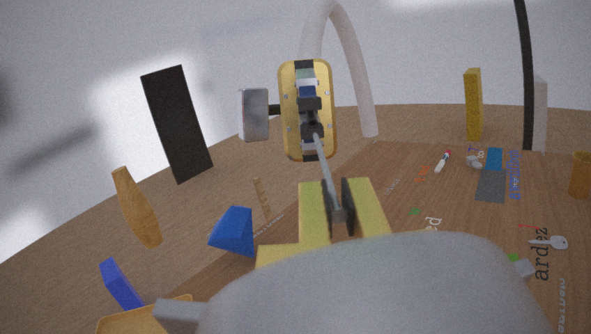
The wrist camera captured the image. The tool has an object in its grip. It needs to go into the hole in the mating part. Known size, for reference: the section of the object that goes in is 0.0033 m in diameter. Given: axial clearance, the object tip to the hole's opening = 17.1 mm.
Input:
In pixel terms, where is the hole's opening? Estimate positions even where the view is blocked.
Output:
(312, 123)

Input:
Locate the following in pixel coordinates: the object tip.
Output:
(314, 132)

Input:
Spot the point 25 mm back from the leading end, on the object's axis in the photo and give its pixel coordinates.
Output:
(319, 150)

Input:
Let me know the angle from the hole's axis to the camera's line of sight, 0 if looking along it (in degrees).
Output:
19

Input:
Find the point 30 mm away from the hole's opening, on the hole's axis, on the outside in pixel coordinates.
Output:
(315, 140)

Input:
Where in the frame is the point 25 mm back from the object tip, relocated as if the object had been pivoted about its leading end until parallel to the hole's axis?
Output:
(317, 149)

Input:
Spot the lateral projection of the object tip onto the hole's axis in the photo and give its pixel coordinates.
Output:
(314, 132)

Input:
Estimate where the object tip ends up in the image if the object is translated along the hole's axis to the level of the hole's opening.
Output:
(312, 123)

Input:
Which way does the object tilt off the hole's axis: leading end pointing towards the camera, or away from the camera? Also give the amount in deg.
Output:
2° towards

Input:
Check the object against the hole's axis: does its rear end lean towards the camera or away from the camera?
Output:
Away

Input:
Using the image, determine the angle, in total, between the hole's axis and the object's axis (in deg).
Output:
3
